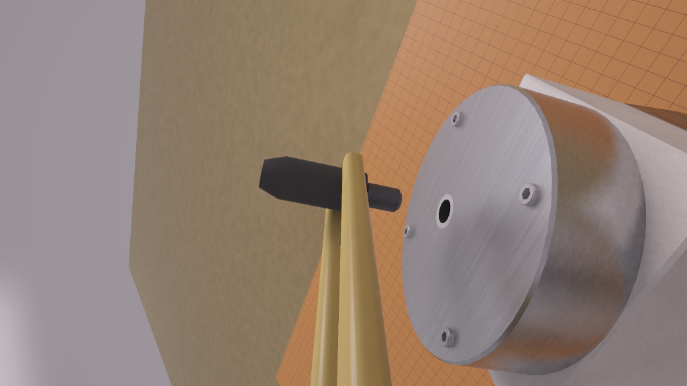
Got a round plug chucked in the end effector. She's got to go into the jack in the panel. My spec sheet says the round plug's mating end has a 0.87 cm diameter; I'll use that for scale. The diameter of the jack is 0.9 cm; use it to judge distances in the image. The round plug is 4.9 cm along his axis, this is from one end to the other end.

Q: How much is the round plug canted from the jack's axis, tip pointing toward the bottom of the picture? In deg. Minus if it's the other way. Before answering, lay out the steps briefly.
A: Tip at (399, 201)
30 mm back along its center line: (317, 184)
If it were straight, that would be at (318, 183)
The difference has a component of 1.4 px toward the bottom of the picture
At about 2.88 px/mm, that's 1.4 / 2.88 = 0.5 mm
Its rear end leans asin(0.5 / 30) = 1° that way, so its tip points toward the top of the picture
=> -1

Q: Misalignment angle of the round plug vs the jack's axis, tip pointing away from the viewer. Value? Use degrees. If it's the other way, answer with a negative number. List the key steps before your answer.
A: If it were straight, the round plug would be seen about 71° from end-on
It's seen about 73° from end-on
Its rear end leans 73 - 71 = 2° away from the viewer, so its tip points toward the viewer
=> -2
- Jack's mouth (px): (444, 211)
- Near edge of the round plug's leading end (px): (401, 201)
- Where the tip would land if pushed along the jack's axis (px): (444, 211)
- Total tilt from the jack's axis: 3 degrees
